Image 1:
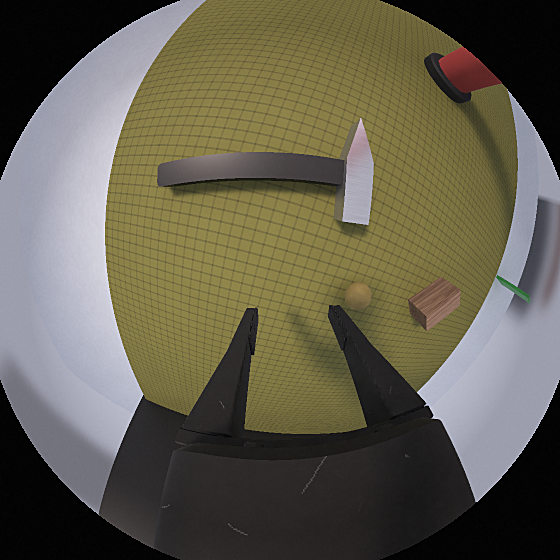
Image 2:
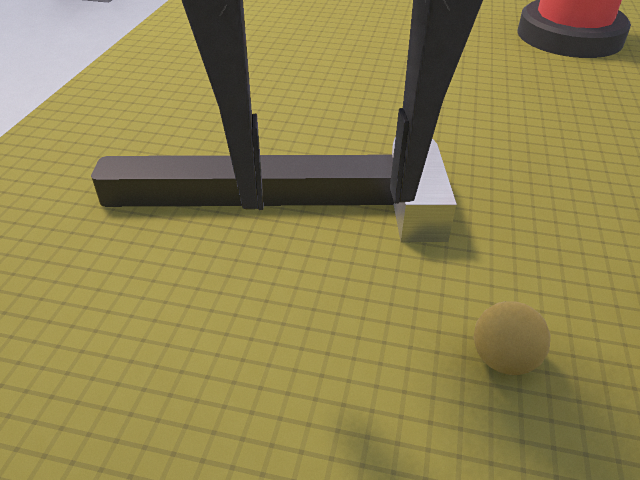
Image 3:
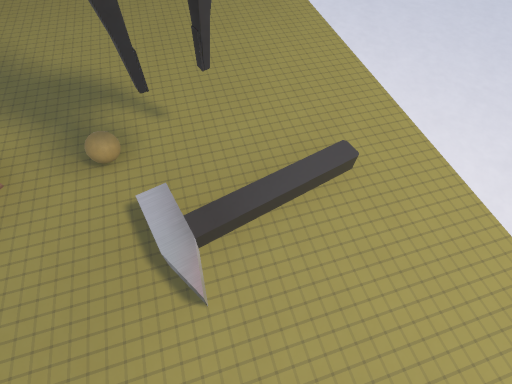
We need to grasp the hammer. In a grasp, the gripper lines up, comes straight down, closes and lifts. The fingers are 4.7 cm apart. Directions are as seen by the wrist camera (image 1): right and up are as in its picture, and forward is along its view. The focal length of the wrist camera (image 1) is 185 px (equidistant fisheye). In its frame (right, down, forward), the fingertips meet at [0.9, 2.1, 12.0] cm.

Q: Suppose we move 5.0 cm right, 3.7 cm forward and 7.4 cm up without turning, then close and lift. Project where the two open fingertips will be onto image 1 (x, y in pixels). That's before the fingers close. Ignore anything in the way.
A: [319, 222] and [366, 224]

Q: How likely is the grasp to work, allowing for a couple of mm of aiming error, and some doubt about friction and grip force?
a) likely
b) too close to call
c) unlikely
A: b

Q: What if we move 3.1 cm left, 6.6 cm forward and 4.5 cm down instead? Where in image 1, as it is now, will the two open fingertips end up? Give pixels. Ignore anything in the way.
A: [237, 343] and [281, 343]

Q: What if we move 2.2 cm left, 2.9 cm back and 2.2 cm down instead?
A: [213, 359] and [299, 360]

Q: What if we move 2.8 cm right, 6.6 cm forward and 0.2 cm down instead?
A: [293, 303] and [337, 301]

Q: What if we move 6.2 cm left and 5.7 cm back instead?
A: [119, 326] and [202, 335]

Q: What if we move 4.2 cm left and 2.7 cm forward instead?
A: [212, 306] and [268, 305]

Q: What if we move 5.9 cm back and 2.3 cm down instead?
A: [243, 394] and [359, 386]

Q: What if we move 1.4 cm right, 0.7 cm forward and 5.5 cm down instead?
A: [278, 381] and [338, 376]
